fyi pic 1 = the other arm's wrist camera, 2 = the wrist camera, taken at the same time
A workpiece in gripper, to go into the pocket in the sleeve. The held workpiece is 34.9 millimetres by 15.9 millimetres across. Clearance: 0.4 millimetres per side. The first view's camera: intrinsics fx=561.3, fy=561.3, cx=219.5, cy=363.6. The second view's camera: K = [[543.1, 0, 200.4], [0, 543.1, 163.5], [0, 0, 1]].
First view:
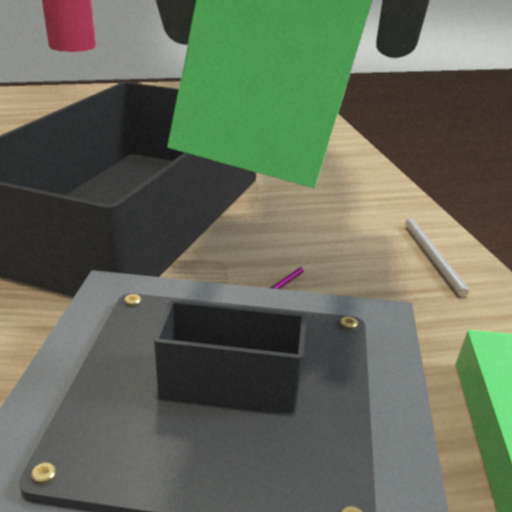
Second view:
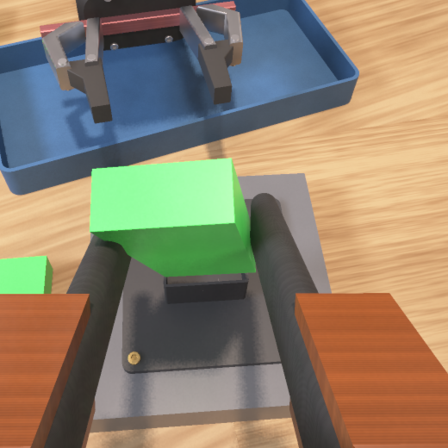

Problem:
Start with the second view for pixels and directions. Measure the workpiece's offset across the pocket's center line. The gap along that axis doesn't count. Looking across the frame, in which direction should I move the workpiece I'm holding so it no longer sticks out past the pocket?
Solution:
To the left.
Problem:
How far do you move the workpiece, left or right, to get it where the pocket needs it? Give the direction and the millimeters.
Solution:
2 mm left
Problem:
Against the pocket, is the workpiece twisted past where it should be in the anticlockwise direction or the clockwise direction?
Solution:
clockwise
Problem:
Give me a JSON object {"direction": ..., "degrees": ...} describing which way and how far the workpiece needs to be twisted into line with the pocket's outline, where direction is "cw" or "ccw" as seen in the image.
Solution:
{"direction": "ccw", "degrees": 4}
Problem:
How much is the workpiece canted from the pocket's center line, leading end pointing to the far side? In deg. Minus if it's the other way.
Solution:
18
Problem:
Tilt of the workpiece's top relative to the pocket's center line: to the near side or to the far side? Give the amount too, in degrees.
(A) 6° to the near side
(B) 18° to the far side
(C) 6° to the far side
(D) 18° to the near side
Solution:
D
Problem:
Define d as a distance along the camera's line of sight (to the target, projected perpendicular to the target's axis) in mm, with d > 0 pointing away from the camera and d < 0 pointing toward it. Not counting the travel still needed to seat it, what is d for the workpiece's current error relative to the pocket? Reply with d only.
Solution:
-14
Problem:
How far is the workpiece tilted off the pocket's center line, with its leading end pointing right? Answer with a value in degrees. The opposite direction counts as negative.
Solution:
9
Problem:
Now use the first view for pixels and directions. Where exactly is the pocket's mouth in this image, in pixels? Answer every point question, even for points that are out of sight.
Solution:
[232, 327]
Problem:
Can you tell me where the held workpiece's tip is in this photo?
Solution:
[245, 166]
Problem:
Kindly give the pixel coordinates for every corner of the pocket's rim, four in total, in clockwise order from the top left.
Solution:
[173, 302], [301, 316], [298, 354], [158, 338]
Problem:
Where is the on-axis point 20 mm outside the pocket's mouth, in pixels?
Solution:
[234, 260]
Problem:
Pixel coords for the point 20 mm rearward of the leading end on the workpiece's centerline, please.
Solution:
[268, 75]
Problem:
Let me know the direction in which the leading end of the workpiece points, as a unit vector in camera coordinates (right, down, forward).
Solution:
[-0.24, 0.88, 0.41]
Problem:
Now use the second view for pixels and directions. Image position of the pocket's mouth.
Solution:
[204, 264]
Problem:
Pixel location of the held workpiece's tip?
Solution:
[209, 253]
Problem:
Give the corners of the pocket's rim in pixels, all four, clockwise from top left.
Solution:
[165, 250], [241, 246], [246, 279], [166, 284]
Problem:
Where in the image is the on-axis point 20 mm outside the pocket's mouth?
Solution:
[205, 243]
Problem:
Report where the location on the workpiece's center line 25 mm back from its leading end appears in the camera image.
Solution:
[199, 241]
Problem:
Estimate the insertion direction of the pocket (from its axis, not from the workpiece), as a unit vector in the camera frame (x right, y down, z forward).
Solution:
[-0.01, 0.60, 0.80]
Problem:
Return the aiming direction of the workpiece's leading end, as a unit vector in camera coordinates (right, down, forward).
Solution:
[0.15, 0.32, 0.93]
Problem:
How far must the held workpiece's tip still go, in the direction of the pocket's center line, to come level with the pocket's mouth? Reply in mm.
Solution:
38 mm
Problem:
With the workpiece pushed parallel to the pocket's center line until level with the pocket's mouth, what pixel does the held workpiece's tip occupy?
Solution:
[207, 293]
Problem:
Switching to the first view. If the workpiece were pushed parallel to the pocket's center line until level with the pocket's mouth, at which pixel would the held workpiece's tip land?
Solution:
[239, 298]
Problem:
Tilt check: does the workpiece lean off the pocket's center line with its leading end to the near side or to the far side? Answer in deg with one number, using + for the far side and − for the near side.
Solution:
-16
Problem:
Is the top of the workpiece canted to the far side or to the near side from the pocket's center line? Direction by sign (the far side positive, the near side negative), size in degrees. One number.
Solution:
16
